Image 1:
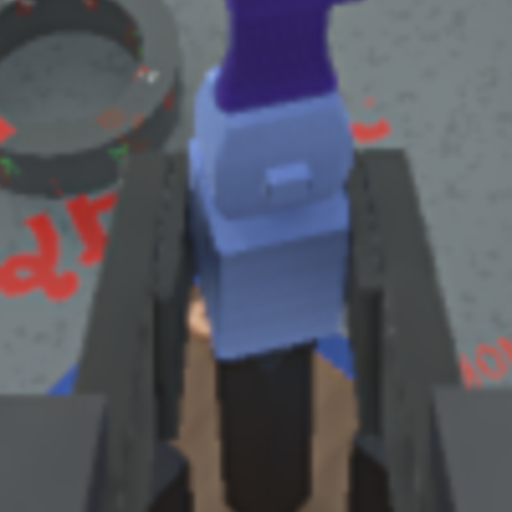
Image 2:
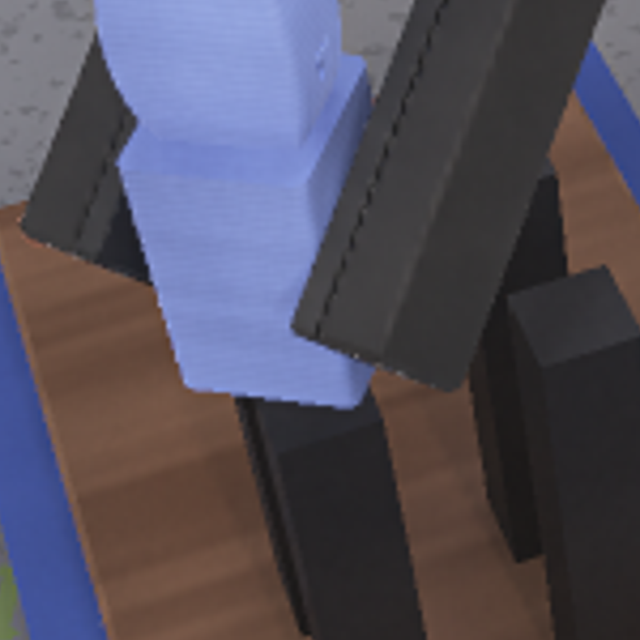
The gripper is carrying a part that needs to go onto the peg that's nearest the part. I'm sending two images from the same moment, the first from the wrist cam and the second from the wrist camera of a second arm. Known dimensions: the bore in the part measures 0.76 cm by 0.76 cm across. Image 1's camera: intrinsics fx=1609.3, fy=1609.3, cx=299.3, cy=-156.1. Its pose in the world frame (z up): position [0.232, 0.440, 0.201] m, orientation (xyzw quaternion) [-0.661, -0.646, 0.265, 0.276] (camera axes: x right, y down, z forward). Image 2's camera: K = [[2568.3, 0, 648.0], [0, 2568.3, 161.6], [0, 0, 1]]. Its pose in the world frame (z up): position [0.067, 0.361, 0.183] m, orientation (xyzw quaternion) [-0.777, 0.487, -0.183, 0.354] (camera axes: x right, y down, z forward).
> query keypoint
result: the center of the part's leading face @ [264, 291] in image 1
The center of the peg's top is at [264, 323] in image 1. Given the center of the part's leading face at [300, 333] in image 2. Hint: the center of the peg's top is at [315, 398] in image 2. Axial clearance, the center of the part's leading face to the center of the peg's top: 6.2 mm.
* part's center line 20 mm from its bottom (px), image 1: [270, 174]
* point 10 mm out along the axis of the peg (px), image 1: [263, 270]
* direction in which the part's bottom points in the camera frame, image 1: [-0.04, 0.70, 0.71]
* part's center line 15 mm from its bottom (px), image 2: [256, 160]
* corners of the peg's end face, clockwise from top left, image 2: [247, 377], [352, 344], [383, 419], [276, 454]
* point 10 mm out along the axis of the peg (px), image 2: [291, 293]
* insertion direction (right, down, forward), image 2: [0.06, 0.73, 0.68]
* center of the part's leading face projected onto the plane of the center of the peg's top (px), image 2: [314, 398]
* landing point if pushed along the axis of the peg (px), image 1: [264, 323]
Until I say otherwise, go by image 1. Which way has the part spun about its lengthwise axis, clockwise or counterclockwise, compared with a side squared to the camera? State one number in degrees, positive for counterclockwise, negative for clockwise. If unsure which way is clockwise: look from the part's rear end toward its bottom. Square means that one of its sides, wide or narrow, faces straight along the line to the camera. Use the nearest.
17
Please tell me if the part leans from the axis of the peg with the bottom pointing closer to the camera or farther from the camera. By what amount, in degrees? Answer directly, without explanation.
0°
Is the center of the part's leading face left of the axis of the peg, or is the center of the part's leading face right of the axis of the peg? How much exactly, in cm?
0.00 cm
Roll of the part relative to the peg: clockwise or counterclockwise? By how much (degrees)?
35° clockwise
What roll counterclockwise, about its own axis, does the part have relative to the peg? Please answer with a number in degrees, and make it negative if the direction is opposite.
-35
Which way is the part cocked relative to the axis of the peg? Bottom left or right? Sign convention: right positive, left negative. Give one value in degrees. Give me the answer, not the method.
-2
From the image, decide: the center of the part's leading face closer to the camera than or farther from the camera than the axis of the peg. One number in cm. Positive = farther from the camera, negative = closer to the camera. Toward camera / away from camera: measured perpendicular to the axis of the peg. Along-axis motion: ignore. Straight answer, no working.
0.00
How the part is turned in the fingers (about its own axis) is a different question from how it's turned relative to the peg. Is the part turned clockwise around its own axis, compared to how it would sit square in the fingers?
no
